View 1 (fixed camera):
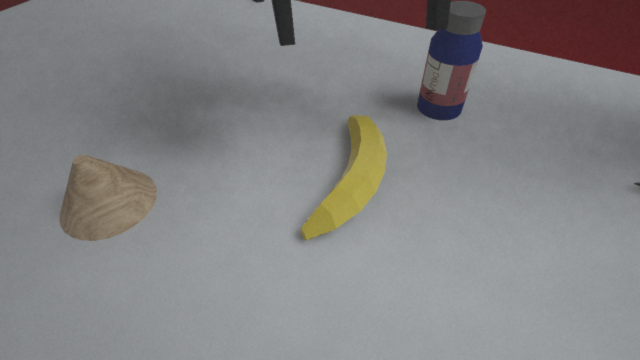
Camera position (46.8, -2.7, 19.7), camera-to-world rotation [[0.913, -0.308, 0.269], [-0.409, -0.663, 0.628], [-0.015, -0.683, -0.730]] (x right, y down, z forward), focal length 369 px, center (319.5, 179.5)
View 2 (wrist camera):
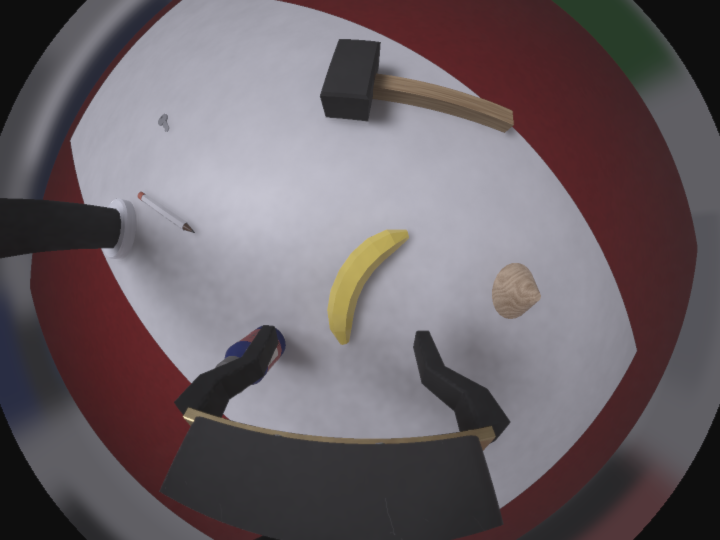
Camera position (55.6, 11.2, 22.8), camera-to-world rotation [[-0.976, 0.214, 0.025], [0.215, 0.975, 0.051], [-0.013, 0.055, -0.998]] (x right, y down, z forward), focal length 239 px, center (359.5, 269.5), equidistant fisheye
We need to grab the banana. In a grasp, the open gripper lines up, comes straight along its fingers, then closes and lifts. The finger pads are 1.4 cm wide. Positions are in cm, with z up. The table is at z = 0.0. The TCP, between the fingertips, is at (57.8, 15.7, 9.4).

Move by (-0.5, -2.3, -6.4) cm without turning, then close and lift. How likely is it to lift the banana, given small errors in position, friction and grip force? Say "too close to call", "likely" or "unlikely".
unlikely

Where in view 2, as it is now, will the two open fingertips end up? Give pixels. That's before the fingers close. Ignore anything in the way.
(300, 284) and (398, 287)
